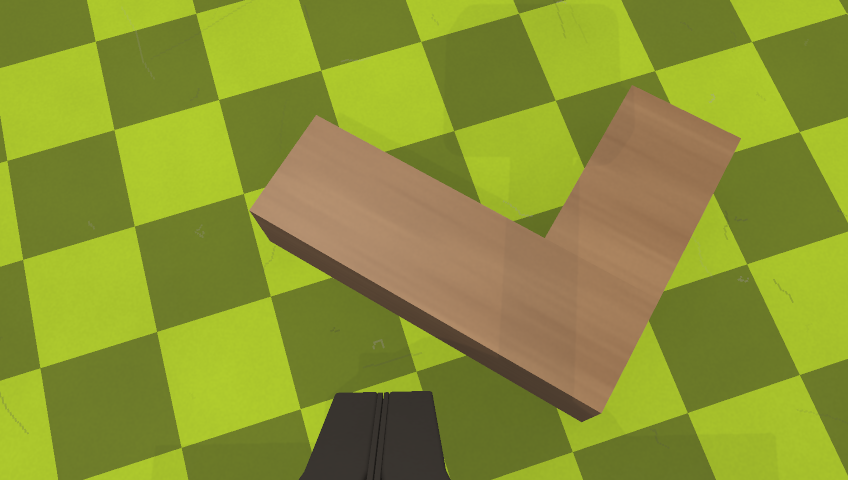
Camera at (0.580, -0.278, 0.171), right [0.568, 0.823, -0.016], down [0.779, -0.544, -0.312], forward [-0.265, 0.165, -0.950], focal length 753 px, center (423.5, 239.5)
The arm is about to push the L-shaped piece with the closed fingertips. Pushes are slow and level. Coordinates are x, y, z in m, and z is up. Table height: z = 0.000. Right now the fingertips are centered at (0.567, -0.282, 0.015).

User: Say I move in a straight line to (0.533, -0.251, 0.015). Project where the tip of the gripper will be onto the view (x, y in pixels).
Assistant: (418, 228)

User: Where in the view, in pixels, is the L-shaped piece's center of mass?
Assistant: (510, 246)

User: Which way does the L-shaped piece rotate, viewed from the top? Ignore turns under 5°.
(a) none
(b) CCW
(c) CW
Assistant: c
